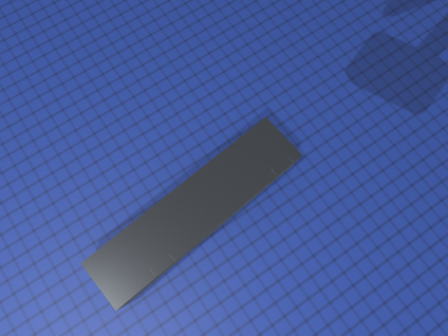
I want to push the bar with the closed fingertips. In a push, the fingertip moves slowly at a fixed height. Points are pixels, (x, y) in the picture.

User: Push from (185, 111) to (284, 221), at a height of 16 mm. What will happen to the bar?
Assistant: It slides, and turns clockwise by about 40° (seen from above).
